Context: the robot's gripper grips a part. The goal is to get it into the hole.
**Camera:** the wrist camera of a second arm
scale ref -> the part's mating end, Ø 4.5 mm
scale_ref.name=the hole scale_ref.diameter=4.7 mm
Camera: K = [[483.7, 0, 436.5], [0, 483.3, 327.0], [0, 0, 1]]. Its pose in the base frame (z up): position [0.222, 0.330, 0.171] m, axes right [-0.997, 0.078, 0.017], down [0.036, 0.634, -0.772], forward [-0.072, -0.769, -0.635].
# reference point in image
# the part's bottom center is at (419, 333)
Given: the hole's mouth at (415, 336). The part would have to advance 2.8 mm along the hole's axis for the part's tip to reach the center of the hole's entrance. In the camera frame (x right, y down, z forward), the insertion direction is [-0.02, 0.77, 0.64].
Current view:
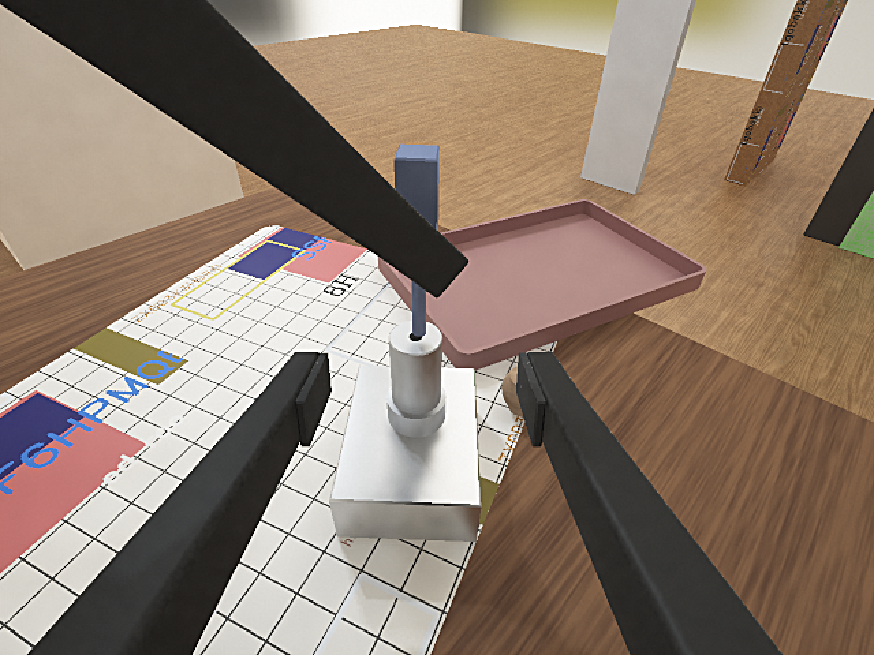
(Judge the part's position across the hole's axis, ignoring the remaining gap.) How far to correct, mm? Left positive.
1 mm

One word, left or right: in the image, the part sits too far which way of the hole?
right

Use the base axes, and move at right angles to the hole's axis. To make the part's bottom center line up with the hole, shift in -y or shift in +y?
-y

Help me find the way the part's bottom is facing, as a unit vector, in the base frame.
[0.00, 0.00, -1.00]

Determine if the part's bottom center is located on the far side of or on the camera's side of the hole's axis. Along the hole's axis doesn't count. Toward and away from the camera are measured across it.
Camera's side

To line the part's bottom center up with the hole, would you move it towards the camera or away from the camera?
Away

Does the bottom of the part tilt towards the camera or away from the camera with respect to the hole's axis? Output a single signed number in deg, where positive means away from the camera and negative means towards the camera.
0

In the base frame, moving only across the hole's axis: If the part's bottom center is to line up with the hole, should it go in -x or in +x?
+x

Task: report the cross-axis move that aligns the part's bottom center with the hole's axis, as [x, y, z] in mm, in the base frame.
[1.2, -1.9, 0.0]

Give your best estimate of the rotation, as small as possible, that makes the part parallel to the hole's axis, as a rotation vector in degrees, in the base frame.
[0, 0, 0]

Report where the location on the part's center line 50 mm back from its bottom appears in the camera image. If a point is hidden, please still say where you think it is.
(418, 189)

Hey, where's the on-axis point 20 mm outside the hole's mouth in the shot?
(415, 287)

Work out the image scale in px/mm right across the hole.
3.0

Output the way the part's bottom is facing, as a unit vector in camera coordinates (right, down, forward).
[-0.01, 0.77, 0.63]

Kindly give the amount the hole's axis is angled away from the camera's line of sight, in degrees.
49 degrees

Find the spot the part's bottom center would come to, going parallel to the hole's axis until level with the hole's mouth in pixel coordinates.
(419, 340)

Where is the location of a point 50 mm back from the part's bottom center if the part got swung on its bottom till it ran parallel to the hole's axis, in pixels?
(418, 189)
